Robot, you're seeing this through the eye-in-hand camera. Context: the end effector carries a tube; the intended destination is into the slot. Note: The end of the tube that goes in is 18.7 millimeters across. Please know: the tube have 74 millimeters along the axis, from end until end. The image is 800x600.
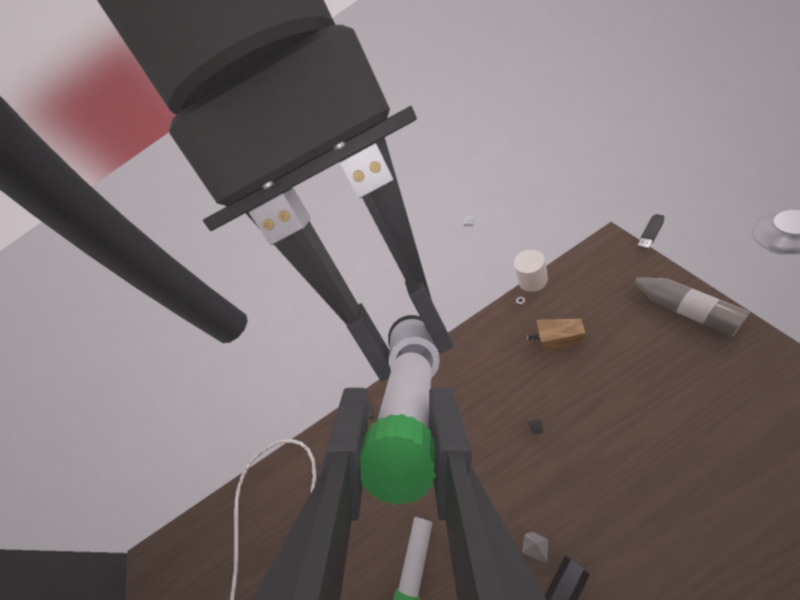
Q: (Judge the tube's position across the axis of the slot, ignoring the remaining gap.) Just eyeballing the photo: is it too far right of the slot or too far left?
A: It's too far left.

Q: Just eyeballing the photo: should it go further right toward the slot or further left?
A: It should go further right.

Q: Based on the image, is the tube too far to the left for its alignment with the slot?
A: Yes

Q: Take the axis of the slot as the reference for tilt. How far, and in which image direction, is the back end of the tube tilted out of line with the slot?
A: 5.6° to the left

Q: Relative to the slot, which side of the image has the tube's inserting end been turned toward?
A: Right

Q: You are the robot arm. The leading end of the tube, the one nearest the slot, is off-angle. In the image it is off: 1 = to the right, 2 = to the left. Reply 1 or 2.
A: 1
